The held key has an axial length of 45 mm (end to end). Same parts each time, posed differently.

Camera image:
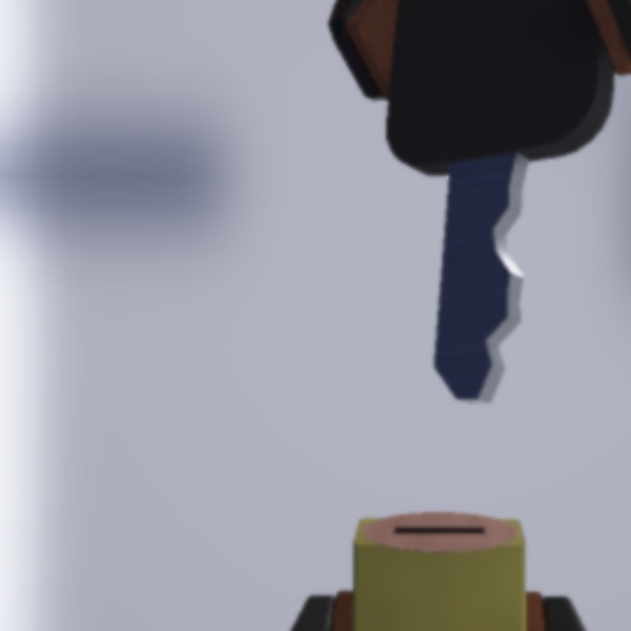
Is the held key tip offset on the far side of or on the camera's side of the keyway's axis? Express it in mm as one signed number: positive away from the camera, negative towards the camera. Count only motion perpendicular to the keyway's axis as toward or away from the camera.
-2.0

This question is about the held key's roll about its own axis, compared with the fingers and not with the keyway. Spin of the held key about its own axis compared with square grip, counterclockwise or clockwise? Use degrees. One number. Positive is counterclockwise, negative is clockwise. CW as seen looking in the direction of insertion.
-1

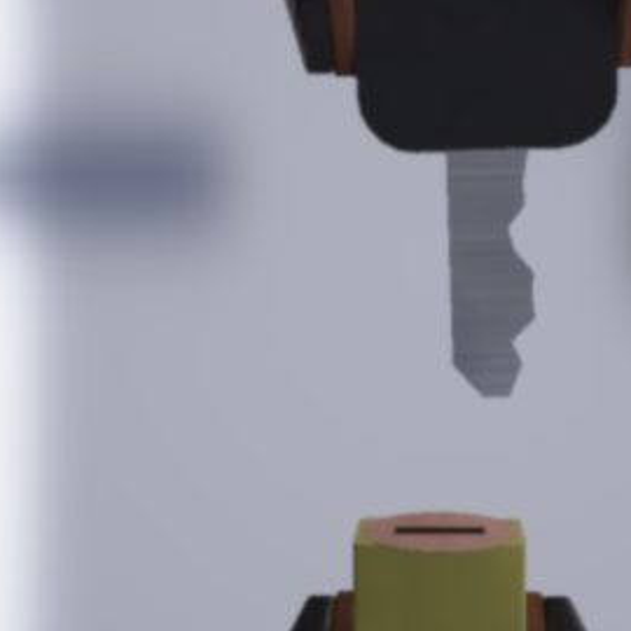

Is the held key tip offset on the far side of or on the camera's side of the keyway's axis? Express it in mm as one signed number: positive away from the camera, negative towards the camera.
2.3

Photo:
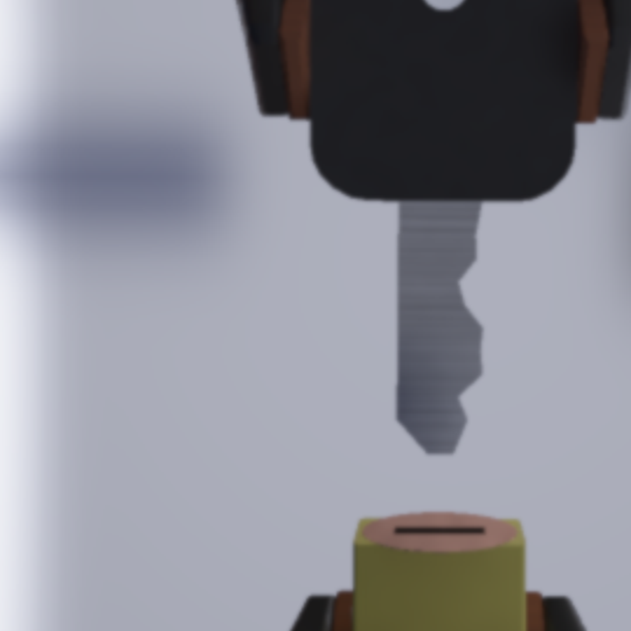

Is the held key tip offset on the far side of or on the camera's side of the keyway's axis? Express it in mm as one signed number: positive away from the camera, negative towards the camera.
0.0

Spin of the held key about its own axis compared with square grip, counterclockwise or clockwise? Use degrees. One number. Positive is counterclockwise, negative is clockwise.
0

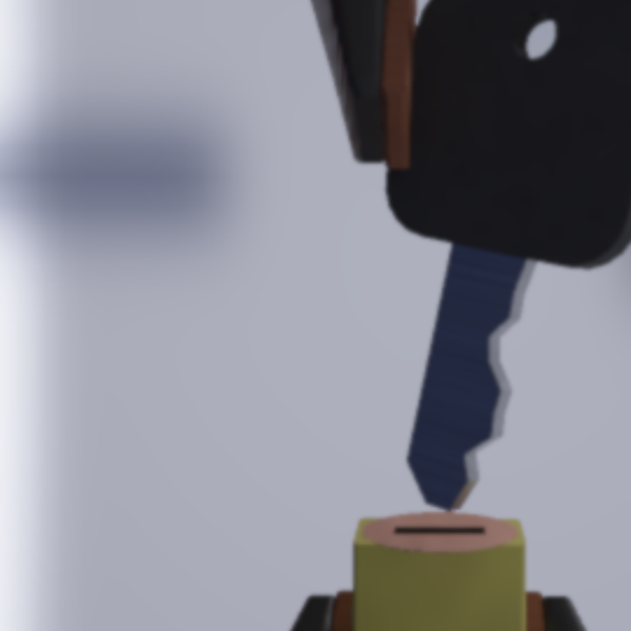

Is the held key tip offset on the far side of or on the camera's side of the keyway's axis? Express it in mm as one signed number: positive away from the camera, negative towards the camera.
-3.4

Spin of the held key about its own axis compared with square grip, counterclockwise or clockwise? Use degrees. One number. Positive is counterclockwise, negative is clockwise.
-29
